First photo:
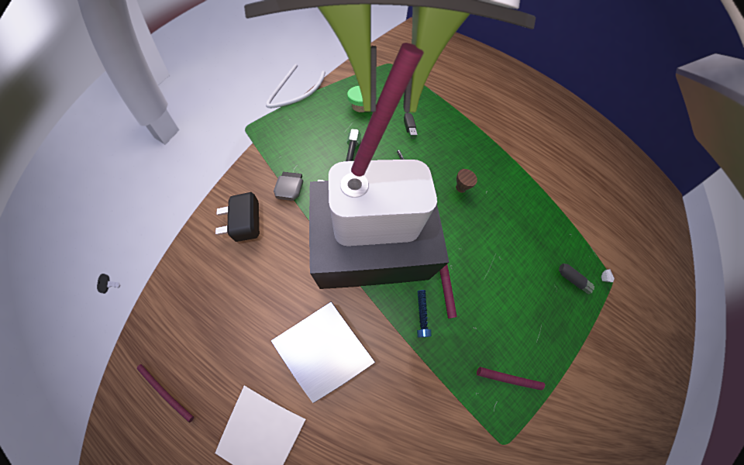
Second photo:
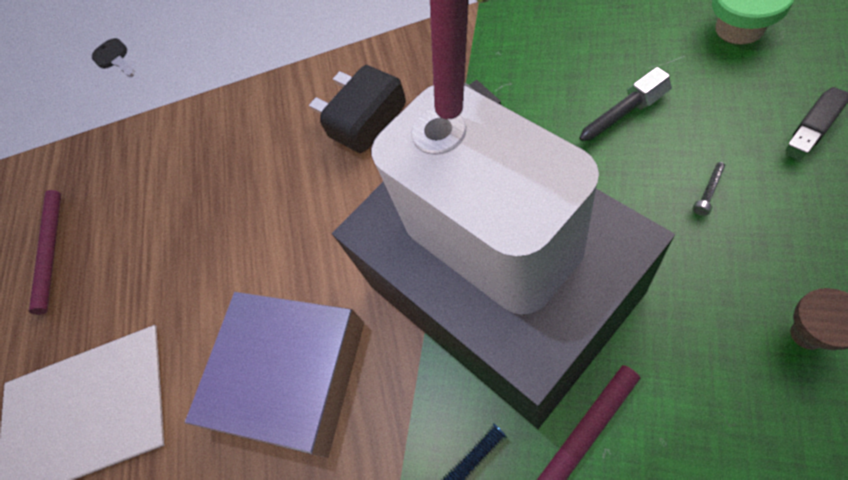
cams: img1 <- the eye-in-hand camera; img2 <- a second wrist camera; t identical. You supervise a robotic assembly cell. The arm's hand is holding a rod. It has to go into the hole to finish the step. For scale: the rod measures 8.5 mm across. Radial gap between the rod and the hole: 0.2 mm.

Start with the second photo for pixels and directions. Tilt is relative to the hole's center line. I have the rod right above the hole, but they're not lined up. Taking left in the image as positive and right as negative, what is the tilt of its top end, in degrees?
-7°

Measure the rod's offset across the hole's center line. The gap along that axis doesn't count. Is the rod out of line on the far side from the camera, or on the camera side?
On the far side from the camera, 0.8 mm.

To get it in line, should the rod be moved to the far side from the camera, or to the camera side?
To the camera side, 0.8 mm.

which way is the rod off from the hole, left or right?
right

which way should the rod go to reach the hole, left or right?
left

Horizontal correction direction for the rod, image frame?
left

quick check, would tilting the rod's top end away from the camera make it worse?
no
